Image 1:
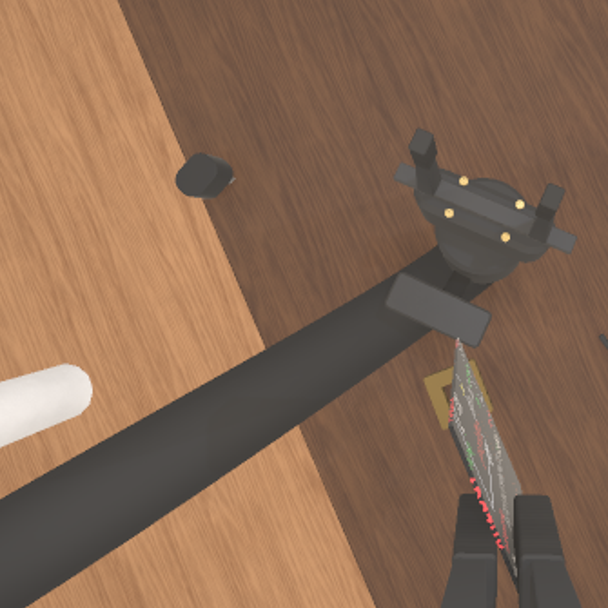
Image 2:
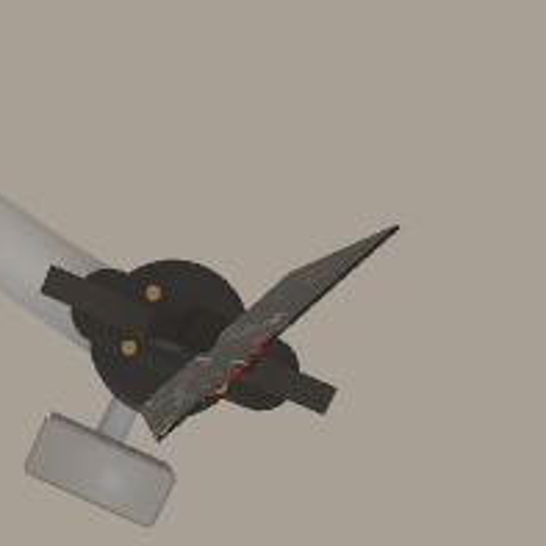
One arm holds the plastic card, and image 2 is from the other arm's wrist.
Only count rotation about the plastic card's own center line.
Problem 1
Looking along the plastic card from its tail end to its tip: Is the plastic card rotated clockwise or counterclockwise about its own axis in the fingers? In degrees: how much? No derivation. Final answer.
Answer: 24 degrees counterclockwise
